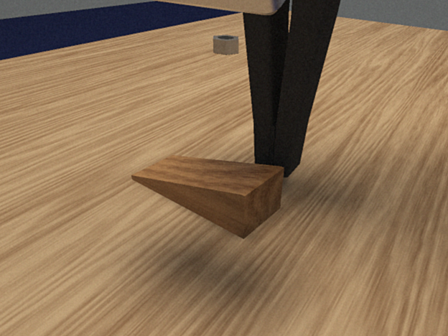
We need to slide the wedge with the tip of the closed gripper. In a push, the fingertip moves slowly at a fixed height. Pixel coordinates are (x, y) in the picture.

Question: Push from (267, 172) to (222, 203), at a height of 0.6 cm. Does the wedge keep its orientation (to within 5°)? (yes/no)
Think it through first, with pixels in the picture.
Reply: In the picture, it goes mostly left.
The center of mass is at (217, 187).
The push's line passes below the center of mass.
Pushing left, below the center of mass, turns it clockwise.
Answer: no
